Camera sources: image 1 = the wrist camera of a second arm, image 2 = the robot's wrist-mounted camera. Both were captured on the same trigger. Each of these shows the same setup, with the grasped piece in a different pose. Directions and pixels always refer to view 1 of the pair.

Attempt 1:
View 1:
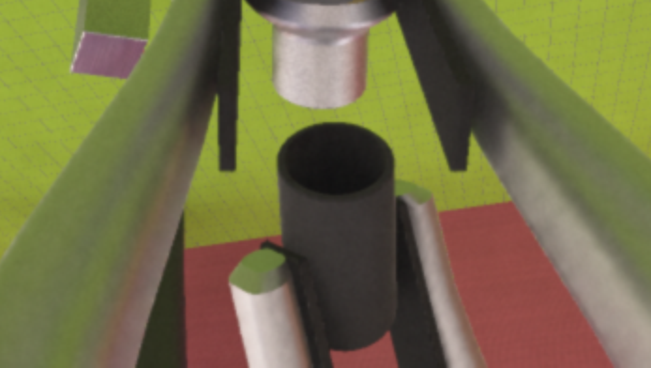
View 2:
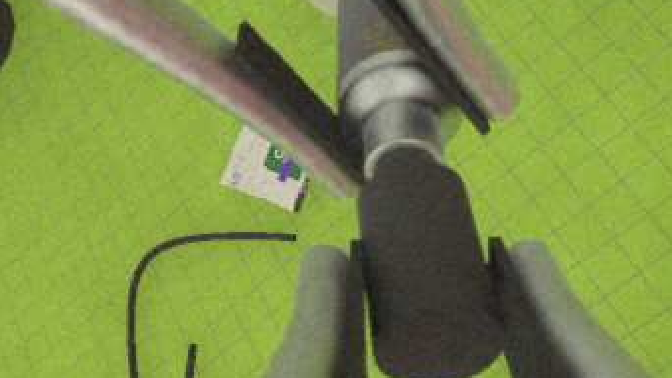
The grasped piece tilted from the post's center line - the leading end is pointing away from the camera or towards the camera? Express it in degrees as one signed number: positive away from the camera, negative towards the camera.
-1

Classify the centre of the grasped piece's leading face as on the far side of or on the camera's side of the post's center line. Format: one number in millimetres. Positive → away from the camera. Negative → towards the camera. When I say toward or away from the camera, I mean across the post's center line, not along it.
-3.1
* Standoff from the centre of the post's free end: 12.0 mm

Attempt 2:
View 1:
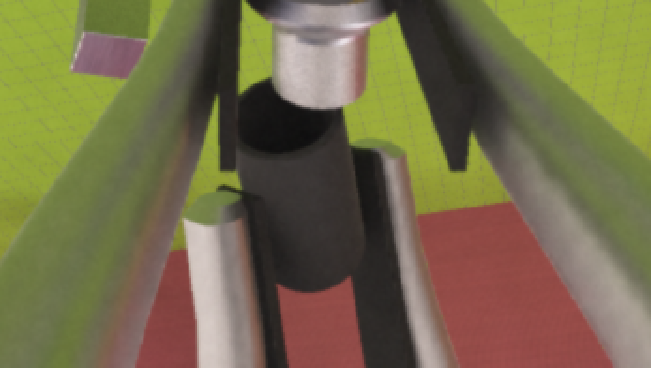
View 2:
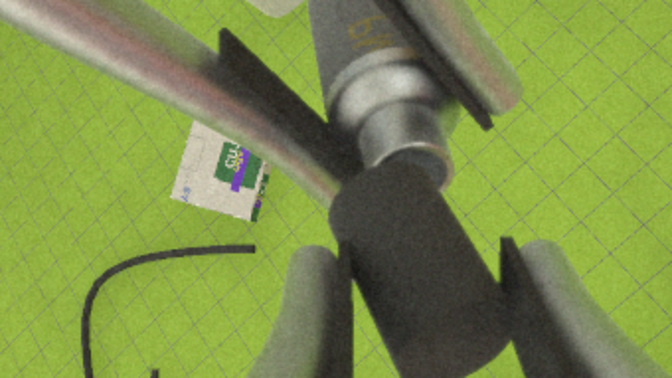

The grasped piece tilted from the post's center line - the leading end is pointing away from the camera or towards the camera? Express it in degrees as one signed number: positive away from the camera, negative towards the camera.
-9

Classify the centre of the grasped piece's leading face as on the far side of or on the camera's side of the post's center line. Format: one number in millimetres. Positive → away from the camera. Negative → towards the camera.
-2.9
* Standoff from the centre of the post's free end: 4.2 mm
